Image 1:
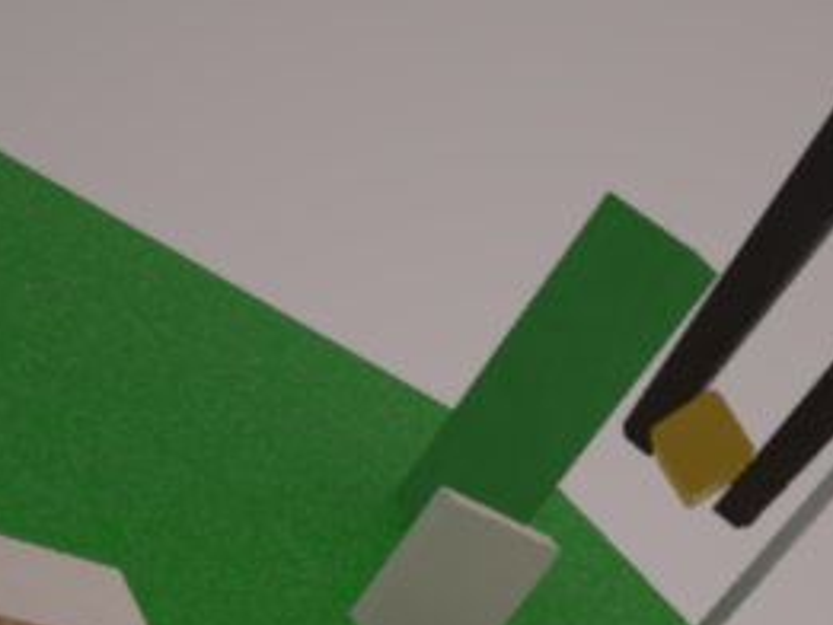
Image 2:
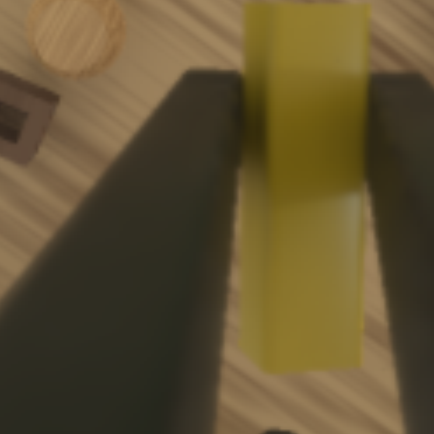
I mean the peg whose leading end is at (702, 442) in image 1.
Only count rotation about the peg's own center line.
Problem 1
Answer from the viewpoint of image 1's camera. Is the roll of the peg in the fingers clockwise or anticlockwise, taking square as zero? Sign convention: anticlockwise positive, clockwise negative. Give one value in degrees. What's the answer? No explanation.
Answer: -17.8
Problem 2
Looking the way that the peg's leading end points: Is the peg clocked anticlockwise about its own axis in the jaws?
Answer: Yes
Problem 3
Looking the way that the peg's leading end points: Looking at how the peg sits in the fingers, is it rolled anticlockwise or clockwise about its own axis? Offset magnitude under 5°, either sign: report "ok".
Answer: Anticlockwise
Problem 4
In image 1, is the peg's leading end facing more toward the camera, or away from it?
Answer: Toward
